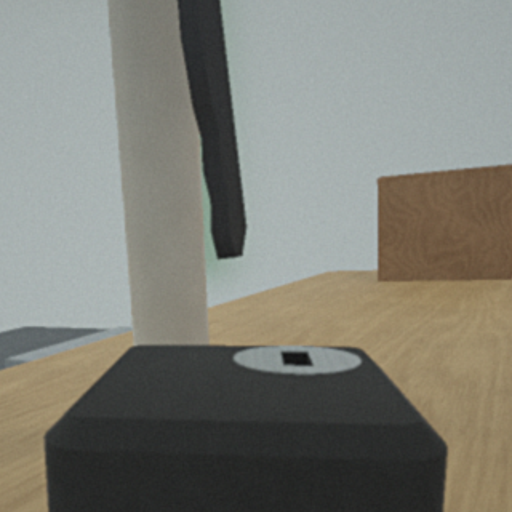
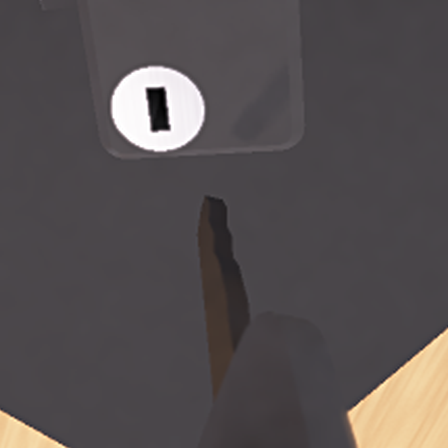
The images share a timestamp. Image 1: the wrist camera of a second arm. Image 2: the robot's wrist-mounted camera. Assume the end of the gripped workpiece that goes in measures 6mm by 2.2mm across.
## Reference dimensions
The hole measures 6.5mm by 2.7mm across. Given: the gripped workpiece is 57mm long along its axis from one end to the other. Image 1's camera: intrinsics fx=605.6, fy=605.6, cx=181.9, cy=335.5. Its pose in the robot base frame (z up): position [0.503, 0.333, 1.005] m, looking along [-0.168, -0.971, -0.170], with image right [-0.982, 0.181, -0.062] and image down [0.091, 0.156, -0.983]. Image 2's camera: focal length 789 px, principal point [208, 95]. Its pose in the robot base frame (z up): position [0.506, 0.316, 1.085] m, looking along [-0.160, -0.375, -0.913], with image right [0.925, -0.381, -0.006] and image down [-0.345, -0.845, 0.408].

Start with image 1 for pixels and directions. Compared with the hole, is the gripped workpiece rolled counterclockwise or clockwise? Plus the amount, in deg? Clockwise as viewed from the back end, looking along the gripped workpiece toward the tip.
clockwise, 23°

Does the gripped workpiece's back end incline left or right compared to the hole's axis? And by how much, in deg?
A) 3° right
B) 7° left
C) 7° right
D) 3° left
B

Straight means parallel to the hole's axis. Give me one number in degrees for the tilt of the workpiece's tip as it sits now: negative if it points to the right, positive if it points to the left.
-7°

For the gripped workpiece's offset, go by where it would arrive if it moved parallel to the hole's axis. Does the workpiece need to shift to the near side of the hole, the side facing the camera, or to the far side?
near

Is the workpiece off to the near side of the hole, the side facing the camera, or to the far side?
far
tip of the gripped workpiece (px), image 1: [230, 257]
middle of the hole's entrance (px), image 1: [296, 358]
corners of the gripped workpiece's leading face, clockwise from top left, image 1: [217, 259], [224, 257], [242, 256], [235, 257]
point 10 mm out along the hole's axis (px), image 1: [298, 254]
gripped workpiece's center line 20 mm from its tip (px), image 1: [206, 65]
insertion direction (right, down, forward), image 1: [0.01, 0.98, 0.18]
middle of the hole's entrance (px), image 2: [158, 109]
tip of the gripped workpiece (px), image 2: [211, 203]
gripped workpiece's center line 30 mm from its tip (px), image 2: [235, 375]
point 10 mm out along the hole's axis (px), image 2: [148, 144]
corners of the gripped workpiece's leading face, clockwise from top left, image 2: [205, 195], [222, 199], [218, 211], [201, 207]
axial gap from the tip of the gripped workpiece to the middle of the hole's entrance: 9.2 mm
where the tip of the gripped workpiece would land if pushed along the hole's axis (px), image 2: [215, 167]
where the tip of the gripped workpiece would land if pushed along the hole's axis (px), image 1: [230, 340]

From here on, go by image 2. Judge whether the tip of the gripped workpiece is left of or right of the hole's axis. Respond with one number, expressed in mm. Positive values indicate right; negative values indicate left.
8.8

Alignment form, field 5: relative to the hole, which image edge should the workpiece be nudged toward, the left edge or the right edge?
Left edge

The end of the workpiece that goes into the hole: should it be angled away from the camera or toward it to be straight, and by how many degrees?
Toward the camera, 2°

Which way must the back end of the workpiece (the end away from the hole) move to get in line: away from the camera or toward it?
Away from the camera

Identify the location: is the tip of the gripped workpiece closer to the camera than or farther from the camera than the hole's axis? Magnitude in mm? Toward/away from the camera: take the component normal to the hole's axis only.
farther, 7.1 mm

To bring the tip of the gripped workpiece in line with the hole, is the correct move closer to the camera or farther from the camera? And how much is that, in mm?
closer, 7.1 mm

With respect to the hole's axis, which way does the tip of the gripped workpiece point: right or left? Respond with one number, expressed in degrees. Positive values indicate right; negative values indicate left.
-7

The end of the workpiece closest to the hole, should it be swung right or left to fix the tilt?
It should be swung right.
